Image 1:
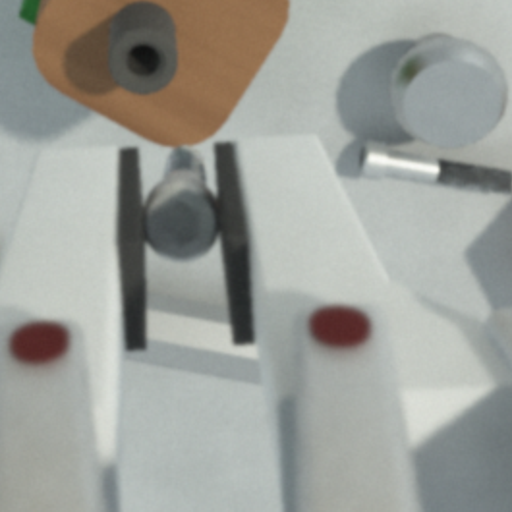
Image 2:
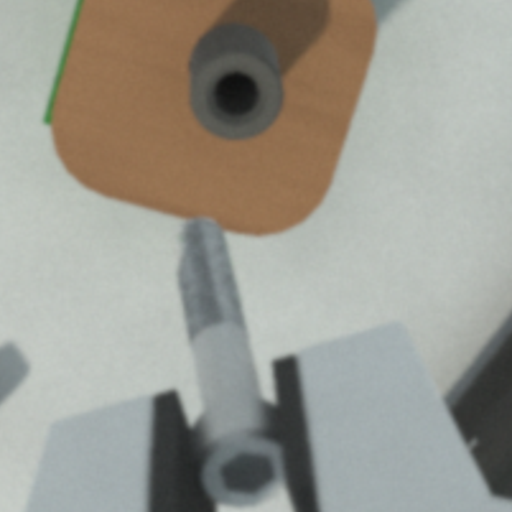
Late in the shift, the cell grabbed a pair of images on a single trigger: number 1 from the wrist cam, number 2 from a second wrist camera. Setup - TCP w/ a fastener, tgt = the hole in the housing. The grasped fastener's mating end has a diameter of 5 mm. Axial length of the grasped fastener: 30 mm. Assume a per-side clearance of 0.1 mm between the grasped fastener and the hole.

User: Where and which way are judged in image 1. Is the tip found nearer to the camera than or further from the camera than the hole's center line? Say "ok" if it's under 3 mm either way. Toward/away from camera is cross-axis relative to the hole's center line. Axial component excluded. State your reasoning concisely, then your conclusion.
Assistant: Image 1: tip at (186, 164), hole at (143, 62)
Image 2: tip at (197, 238), hole at (236, 96)
Let g be the gap along the axis, d the offset away from image 1's camera, and s the offset to the right in image 1
s ≈ 5.2 mm
In image 1 it looks 12.3 mm out along the axis: 0.38 g + 0.93 d - 0.03 s = 12.3
In image 2 it looks 12.5 mm out along the axis: 0.28 g - 0.94 d + 0.18 s = 12.5
Solving: g = 36.4 mm, d = -1.5 mm
So: ok
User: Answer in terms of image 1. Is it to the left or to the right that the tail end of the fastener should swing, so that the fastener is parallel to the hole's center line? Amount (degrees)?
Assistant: 3 deg right
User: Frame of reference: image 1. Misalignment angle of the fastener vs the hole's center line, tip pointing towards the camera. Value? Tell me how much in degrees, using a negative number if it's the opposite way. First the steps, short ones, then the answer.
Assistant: If it were straight, the fastener would be seen about 27° from end-on
It's seen about 11° from end-on
Its tail end leans 27 - 11 = 16° nearer to the camera, so its tip points further from the camera
So: -16
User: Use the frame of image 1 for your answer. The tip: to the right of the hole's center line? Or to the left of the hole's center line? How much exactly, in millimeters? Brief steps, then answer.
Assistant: Tip at (186, 164), hole at (143, 62)
Gap along the axis ≈ 36.4 mm
Pushed straight in, it lands at (176, 52)
Its miss has a component of 34.0 px to the right
Scale that way ≈ 6.6 px/mm
Offset = 34.0 / 6.6 = 5.2 mm
So: 5.2 mm right
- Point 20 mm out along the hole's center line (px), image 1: (143, 119)
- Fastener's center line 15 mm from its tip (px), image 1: (183, 191)
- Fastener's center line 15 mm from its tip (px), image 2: (220, 345)
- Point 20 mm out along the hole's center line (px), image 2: (242, 152)
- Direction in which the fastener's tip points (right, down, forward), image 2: [-0.10, -0.42, 0.90]
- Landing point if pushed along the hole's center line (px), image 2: (196, 119)
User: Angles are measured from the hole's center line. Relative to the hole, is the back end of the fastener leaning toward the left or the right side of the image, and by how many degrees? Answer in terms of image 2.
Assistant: Toward the right side, 6 degrees
